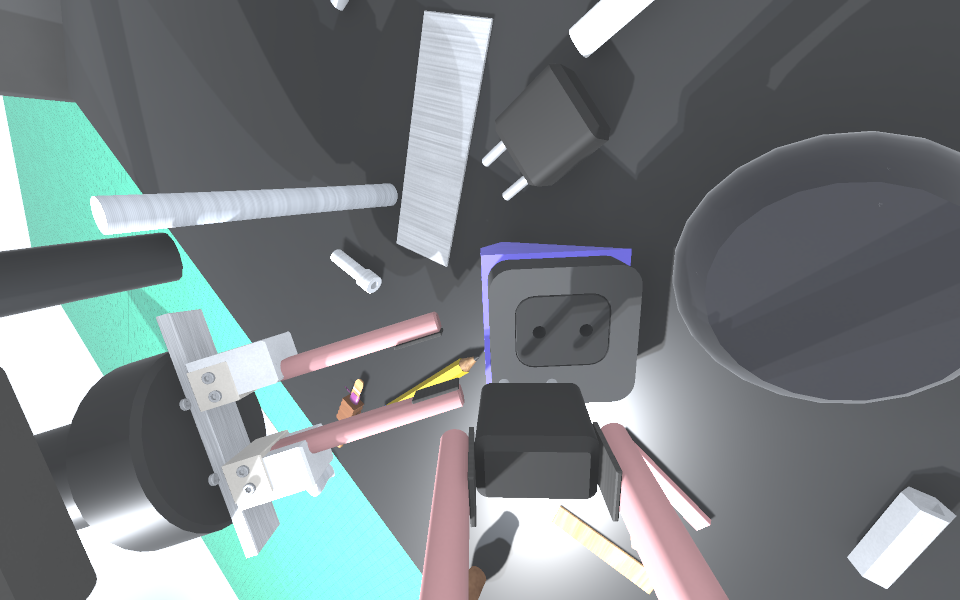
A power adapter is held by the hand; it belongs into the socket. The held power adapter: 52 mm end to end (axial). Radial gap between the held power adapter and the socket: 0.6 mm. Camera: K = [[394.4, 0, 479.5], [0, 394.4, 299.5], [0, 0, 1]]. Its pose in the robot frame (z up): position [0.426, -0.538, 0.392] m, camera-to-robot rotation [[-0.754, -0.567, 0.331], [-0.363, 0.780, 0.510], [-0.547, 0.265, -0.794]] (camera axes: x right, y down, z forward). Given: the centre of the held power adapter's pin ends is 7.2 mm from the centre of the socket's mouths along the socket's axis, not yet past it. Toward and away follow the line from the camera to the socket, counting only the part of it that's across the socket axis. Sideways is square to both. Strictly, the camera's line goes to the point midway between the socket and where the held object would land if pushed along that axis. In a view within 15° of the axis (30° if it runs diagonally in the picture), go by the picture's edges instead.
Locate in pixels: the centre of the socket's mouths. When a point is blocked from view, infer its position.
[562, 331]
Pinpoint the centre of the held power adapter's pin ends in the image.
[527, 383]
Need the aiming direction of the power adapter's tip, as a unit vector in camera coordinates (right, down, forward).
[0.07, -0.29, 0.96]
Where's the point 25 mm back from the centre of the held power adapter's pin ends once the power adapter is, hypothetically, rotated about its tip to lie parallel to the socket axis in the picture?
[537, 419]
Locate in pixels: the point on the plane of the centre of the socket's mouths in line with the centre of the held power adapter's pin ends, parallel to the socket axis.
[525, 374]
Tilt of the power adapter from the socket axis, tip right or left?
right
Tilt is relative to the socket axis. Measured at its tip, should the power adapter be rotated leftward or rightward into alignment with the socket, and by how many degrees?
Leftward, 4.2°
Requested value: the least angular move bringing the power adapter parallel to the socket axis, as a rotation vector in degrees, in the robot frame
[2, -4, 0]
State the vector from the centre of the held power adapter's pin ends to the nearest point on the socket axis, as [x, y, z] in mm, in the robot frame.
[-2.2, -22.5, -8.5]
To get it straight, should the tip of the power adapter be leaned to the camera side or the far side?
Lean it 1.9° to the camera side.
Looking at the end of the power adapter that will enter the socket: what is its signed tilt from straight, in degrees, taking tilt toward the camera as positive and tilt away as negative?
-1.9°
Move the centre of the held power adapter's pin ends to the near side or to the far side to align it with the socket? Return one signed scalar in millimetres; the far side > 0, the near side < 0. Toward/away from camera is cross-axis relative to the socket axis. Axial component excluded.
-12.4
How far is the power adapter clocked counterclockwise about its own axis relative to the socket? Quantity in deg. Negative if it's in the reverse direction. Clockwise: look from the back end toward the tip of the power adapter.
-0.2
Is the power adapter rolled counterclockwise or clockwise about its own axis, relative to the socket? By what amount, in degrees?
0.2 degrees clockwise
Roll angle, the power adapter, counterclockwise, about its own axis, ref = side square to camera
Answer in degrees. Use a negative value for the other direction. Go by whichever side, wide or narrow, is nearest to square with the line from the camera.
-4.8
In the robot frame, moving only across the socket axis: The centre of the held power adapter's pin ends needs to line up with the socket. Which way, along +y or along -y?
-y
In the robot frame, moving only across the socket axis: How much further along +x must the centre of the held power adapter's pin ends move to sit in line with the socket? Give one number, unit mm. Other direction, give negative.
-2.2
